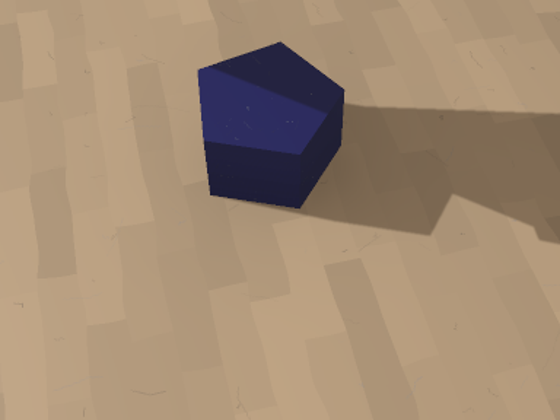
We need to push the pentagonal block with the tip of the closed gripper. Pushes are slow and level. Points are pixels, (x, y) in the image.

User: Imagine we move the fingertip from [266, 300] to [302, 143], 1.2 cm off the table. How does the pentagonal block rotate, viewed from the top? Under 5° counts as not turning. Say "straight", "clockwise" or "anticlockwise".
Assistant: anticlockwise
